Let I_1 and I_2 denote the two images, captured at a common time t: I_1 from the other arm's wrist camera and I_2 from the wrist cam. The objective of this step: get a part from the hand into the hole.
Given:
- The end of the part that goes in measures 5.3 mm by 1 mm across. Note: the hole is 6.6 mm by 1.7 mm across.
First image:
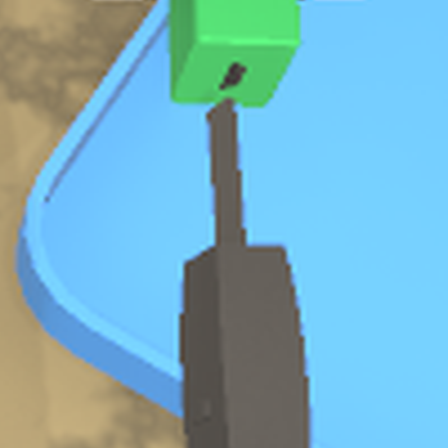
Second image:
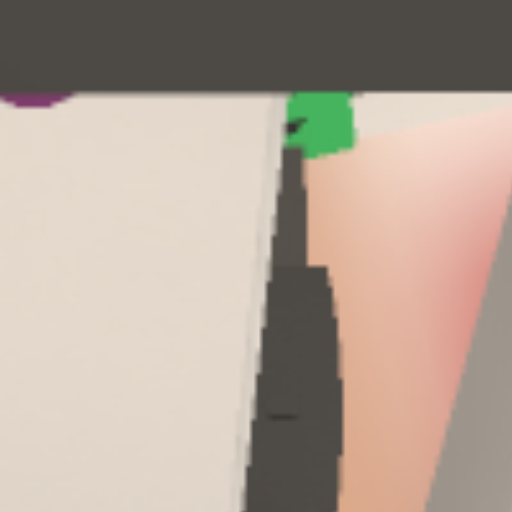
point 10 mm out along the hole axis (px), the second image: (286, 223)
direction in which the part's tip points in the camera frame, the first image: [-0.05, -0.97, 0.24]
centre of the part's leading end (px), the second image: (274, 148)
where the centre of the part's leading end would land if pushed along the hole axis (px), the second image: (271, 122)
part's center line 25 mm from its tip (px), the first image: (242, 372)
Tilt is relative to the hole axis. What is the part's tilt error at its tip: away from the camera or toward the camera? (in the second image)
The tip is off by 3° toward the camera.
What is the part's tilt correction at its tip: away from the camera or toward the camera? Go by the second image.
The tip needs 3° away from the camera.
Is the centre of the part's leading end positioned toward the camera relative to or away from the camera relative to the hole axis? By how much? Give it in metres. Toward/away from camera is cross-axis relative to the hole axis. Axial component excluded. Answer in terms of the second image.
toward, 0.001 m
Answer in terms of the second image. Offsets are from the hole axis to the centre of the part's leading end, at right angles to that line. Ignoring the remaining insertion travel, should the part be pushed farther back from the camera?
Yes.
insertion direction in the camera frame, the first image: [-0.02, -0.93, 0.36]
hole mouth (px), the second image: (272, 132)
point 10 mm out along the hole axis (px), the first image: (239, 176)
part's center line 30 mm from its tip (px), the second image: (280, 449)
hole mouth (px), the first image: (234, 76)
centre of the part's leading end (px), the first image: (222, 104)
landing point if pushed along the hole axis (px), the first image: (221, 75)
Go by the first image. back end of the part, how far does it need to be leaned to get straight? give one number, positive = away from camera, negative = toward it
-7°
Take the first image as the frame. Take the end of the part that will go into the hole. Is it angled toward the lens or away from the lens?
Toward the lens
